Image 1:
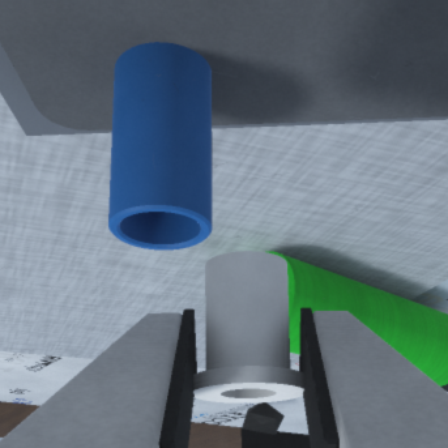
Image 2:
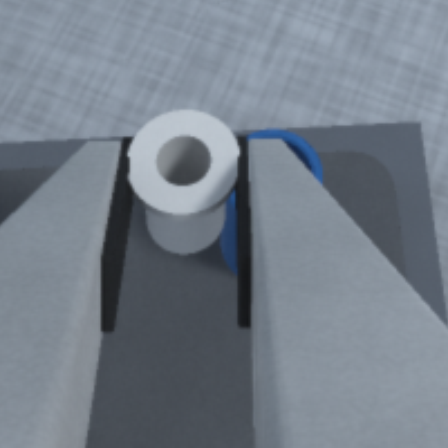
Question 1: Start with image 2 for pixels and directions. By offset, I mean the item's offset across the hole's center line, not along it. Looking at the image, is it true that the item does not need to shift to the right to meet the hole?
No
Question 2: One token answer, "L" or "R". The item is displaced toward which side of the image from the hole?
L
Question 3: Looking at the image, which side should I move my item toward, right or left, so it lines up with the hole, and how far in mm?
Right, 12 mm
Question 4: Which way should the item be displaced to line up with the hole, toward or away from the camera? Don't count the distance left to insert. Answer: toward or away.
away
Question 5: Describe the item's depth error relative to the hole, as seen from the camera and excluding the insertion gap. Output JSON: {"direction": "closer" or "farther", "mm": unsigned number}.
{"direction": "closer", "mm": 11}
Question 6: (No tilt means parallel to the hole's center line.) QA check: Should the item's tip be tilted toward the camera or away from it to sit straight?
The tip should be tilted 2° away from the camera.
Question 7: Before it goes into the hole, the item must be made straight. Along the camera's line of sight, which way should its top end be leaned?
Toward the camera
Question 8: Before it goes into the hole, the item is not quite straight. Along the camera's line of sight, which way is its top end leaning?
Away from the camera
